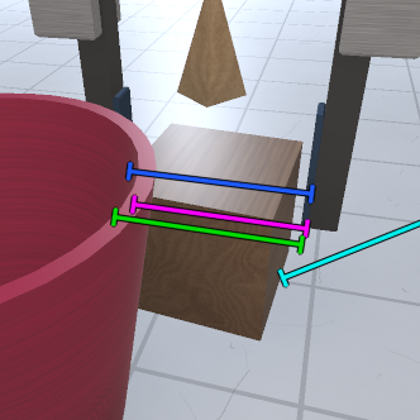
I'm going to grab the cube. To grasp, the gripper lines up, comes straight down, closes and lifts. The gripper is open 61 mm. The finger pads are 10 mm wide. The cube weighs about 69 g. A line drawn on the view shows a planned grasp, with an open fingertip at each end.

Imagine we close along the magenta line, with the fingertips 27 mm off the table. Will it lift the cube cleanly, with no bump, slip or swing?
Yes.
